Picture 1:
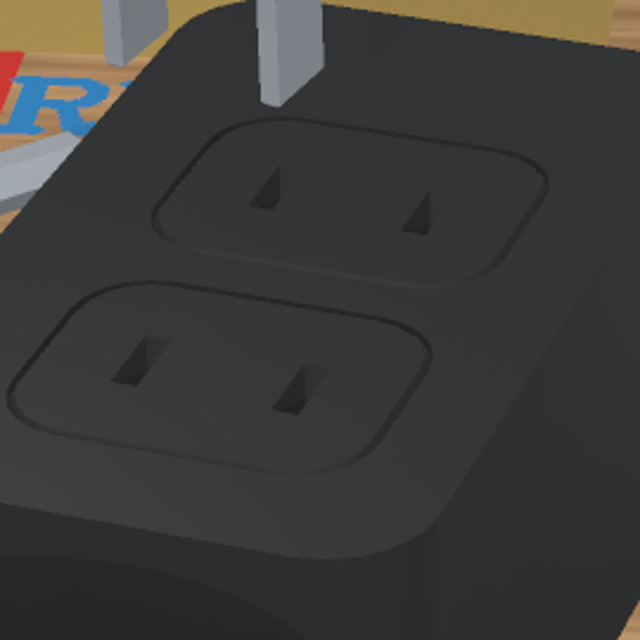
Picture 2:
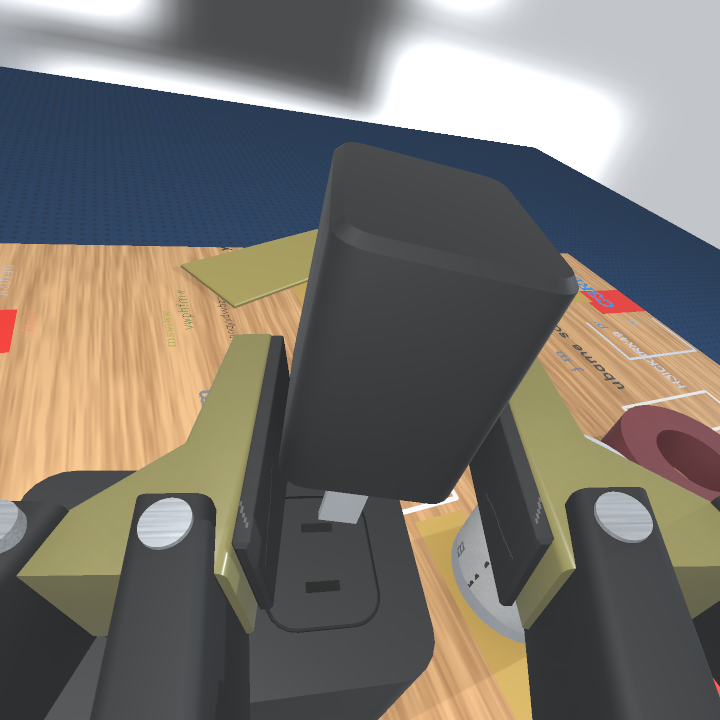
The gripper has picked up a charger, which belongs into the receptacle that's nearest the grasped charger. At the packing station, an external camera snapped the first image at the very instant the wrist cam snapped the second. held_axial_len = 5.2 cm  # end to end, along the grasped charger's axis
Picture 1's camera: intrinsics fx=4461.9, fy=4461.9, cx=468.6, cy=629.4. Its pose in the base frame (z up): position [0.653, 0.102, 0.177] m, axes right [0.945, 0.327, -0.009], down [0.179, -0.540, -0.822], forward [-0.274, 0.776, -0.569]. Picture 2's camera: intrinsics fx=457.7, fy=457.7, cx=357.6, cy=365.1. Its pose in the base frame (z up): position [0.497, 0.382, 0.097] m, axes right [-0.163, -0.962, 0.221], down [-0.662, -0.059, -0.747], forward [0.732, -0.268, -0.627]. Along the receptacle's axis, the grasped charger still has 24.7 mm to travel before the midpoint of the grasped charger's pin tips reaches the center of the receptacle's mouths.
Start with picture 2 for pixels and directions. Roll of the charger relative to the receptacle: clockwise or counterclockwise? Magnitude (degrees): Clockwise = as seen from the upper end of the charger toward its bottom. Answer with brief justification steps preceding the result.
Across its bottom, its midline runs from (319, 484) to (354, 488)
Matched to the receptacle, that would run from (319, 486) to (354, 486)
So it's rolled about 9° clockwise
Final answer: clockwise, 9°
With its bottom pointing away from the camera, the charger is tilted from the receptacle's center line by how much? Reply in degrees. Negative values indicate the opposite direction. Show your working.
Bottom at (337, 486)
50 mm back along its center line: (436, 214)
If it were straight, that would be at (427, 213)
The difference has a component of 2.4 px away from the camera
At about 3.19 px/mm, that's 2.4 / 3.19 = 0.8 mm
Its upper end leans asin(0.8 / 50) = 1° that way, so its bottom points toward the camera
Final answer: -1
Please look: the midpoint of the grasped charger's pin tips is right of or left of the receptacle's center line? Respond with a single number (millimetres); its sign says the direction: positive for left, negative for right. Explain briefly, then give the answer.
Bottom at (337, 486), receptacle at (319, 555)
Gap along the axis ≈ 24.7 mm
Pushed straight in, it lands at (314, 555)
Its miss has a component of 4.9 px left
Scale that way ≈ 4.79 px/mm
Offset = 4.9 / 4.79 = 1.0 mm
Final answer: 1.0
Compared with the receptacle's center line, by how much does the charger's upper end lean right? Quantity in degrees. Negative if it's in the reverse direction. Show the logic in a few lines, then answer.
Bottom at (337, 486)
50 mm back along its center line: (436, 214)
If it were straight, that would be at (427, 213)
The difference has a component of 8.5 px right
At about 9.32 px/mm, that's 8.5 / 9.32 = 0.9 mm
Its upper end leans asin(0.9 / 50) = 1° that way, so its bottom points left
Final answer: 1
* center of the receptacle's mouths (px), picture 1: (220, 374)
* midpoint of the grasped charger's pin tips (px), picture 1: (214, 69)
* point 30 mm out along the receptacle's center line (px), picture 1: (203, 7)
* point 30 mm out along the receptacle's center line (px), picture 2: (349, 468)
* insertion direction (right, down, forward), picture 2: [-0.22, 0.75, 0.63]
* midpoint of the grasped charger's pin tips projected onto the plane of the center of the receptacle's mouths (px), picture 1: (228, 368)
